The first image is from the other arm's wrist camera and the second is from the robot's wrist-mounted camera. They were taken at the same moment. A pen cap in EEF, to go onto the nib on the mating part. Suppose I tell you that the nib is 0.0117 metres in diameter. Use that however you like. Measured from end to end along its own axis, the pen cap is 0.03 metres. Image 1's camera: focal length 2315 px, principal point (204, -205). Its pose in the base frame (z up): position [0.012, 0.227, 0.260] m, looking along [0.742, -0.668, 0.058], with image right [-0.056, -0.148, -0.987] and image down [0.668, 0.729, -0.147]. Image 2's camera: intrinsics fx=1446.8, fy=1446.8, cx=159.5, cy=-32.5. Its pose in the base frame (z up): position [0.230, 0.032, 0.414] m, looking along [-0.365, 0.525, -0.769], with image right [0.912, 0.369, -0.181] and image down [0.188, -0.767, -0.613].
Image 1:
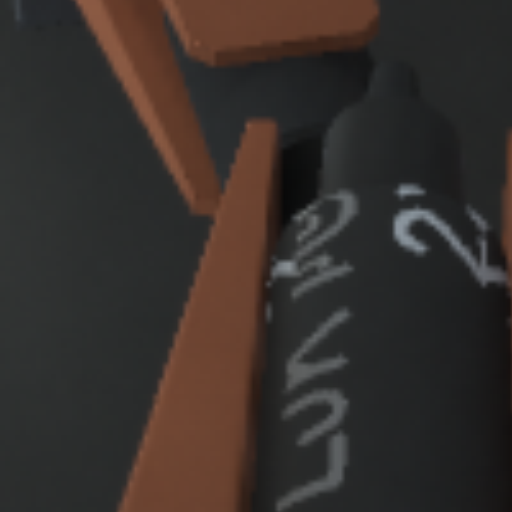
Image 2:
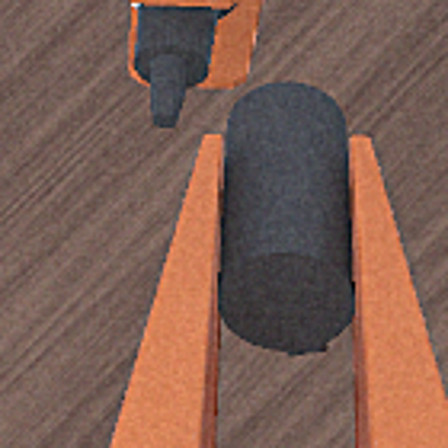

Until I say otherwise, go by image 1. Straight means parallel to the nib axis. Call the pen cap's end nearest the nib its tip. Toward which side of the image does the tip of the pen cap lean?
Right
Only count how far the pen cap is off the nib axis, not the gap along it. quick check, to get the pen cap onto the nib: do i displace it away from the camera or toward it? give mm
toward the camera, 16.6 mm
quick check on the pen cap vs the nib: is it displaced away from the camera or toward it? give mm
away from the camera, 16.6 mm
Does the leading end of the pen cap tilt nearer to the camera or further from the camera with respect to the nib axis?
Nearer
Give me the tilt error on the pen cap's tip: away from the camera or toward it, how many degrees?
Toward the camera, 3.1°
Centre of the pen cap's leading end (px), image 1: (318, 196)
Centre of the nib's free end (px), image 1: (394, 77)
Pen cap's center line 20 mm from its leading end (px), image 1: (264, 64)
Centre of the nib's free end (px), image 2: (164, 121)
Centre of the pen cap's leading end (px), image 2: (286, 127)
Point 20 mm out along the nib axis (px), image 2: (147, 254)
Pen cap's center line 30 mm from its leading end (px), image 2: (285, 301)
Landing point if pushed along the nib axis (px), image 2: (288, 101)
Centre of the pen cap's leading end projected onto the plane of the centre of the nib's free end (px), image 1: (316, 229)
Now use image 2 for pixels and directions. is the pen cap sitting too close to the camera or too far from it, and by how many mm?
too close to the camera, 7.5 mm
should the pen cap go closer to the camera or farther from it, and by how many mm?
farther from the camera, 7.5 mm
